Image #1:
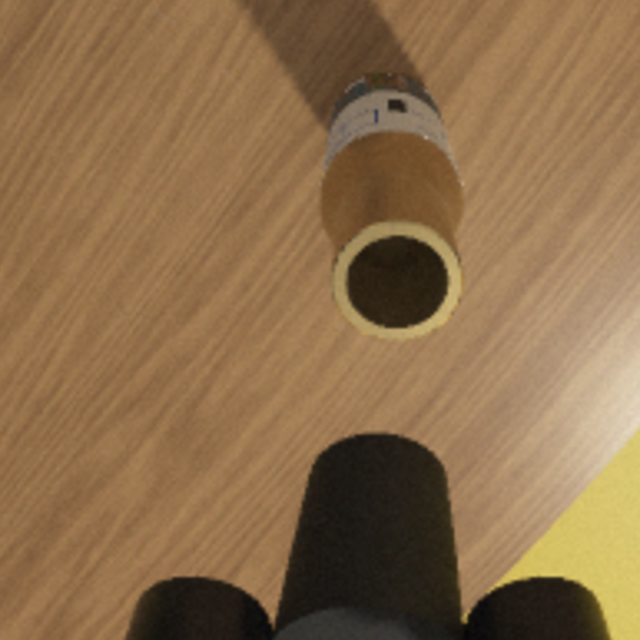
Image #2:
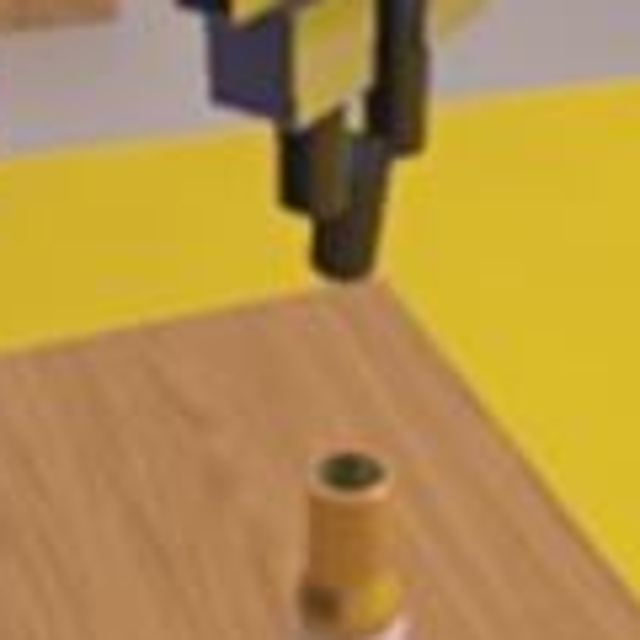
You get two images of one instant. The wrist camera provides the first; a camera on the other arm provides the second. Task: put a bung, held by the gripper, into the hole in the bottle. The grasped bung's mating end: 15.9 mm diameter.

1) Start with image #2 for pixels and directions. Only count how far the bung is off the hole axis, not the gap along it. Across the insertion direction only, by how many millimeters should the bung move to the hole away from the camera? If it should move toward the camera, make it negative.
+3 mm
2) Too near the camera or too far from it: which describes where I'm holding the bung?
Too near the camera.
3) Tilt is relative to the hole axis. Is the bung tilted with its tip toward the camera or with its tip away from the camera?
It's tilted 6° with its tip away from the camera.
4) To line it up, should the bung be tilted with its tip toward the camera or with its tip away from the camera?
Tilt it 6° with its tip toward the camera.
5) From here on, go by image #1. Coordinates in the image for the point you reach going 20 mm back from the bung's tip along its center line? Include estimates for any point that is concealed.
[369, 619]
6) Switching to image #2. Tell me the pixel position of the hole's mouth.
[349, 472]
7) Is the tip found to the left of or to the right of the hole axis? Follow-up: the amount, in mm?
left, 2 mm
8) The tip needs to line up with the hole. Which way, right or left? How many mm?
right, 2 mm
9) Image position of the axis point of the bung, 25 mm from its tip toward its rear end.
[352, 156]
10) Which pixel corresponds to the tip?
[342, 263]
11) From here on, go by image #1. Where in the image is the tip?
[378, 484]
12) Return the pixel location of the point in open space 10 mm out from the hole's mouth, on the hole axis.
[399, 308]
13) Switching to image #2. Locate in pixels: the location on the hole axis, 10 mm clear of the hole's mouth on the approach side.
[349, 438]
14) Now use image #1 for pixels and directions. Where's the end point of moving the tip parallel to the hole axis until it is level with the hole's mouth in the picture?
[374, 282]
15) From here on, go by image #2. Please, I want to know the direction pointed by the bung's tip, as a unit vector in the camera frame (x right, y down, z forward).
[-0.03, 0.66, 0.75]
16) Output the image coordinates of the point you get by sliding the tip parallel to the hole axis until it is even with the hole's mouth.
[341, 479]
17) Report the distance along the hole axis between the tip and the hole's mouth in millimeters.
58 mm
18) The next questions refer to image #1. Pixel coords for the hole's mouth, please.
[397, 283]
